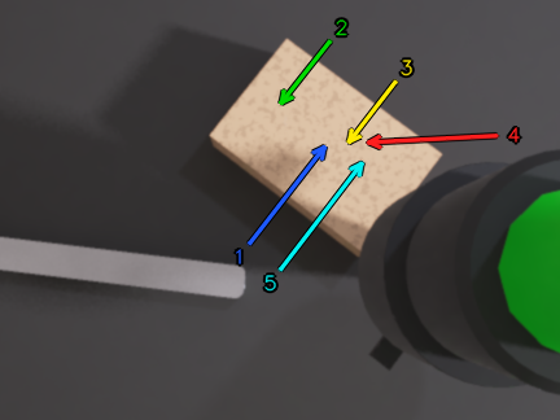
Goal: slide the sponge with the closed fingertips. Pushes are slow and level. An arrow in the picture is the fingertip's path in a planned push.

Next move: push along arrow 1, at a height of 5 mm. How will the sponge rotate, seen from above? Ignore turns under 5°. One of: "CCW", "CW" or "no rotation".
no rotation
